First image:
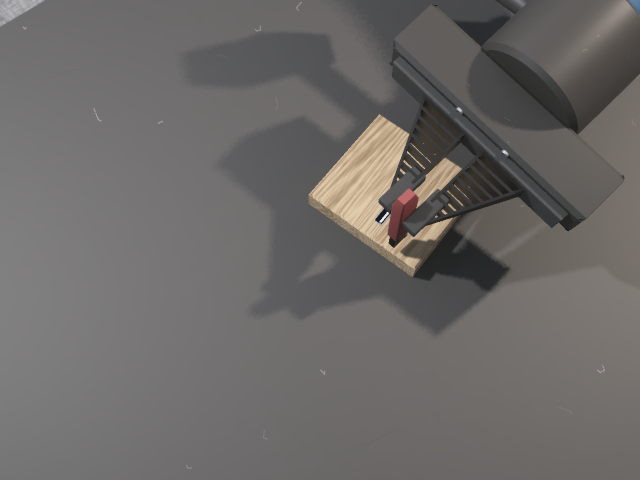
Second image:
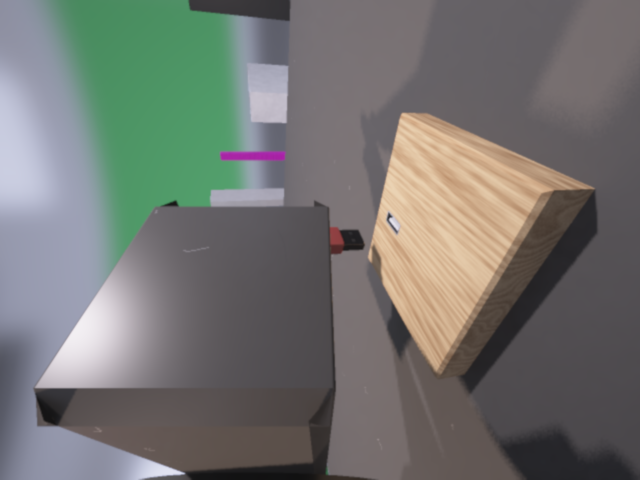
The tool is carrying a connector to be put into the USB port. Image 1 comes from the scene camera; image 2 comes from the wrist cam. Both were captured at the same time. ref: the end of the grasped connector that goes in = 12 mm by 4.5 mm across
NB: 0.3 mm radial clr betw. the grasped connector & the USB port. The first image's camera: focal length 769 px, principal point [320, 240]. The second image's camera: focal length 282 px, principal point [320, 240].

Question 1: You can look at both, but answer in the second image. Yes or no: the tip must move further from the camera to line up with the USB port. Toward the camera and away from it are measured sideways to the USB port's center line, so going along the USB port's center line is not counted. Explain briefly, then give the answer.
The second image: tip at [360, 239], USB port at [392, 222]
The first image: tip at [397, 239], USB port at [384, 215]
Let g be the gap along the axis, d the offset away from the second image's camera, and s the offset downward in the second image
s ≈ 7.4 mm
In the second image it looks 16.9 mm out along the axis: 0.89 g + 0.46 d - 0.01 s = 16.9
In the first image it looks -12.1 mm out along the axis: 0.44 g - 0.88 d + 0.18 s = -12.1
Solving: g = 8.9 mm, d = 19.7 mm
Answer: no
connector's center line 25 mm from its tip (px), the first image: [401, 220]
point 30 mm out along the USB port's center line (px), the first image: [389, 192]
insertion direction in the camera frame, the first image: [-0.03, 0.40, 0.92]
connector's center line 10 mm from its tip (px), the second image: [343, 240]
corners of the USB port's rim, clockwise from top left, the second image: [388, 211], [399, 225], [397, 234], [386, 220]
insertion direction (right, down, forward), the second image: [0.97, -0.07, 0.22]
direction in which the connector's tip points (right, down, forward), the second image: [0.97, -0.03, 0.25]
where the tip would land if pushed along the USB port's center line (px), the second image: [376, 238]
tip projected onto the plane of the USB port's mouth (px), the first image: [396, 245]
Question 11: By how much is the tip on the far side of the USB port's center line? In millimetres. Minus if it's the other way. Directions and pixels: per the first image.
-17.5
